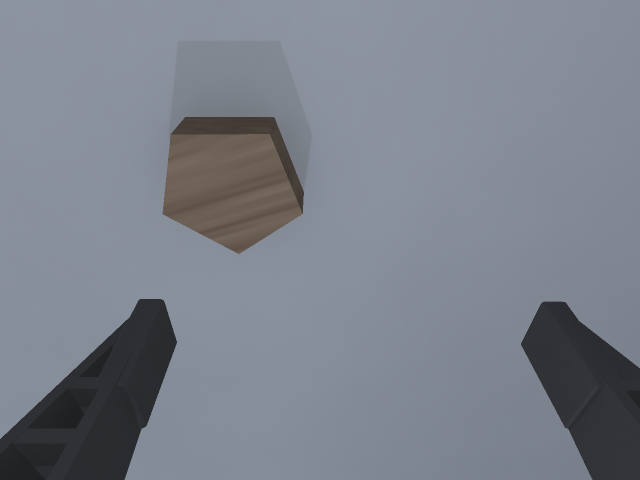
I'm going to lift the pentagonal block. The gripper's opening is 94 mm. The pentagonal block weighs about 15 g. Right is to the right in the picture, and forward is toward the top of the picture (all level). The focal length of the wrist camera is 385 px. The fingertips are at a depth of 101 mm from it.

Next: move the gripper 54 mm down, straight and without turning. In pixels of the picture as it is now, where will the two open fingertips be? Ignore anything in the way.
(215, 211) and (465, 213)

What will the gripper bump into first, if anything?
The pentagonal block

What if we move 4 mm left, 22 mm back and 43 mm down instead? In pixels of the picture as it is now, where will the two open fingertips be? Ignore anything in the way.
(207, 276) and (450, 278)

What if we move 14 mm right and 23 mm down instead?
(239, 265) and (541, 267)

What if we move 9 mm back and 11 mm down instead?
(189, 315) and (503, 317)

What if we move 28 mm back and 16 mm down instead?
(205, 342) and (481, 343)
